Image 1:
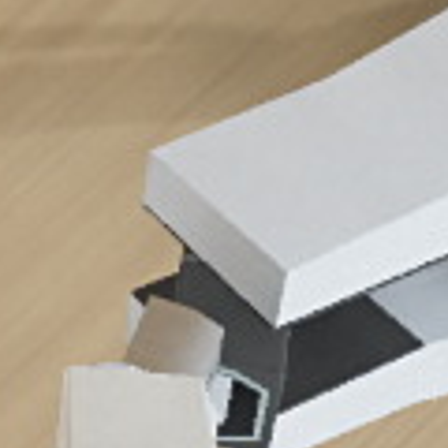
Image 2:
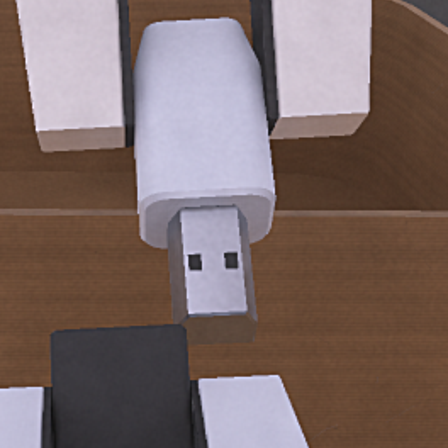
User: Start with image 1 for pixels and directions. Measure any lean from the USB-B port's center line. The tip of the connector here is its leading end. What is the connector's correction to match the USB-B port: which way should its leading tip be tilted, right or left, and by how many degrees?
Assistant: Left, 8 degrees
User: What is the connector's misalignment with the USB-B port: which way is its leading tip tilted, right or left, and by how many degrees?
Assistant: Right, 8 degrees
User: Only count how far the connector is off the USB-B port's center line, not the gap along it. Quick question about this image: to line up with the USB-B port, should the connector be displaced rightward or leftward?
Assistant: It should be displaced rightward.
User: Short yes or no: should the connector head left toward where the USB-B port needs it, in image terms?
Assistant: No
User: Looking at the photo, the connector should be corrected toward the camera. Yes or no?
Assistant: No
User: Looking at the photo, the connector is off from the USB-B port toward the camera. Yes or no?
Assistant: Yes
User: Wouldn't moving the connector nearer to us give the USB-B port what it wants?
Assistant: No
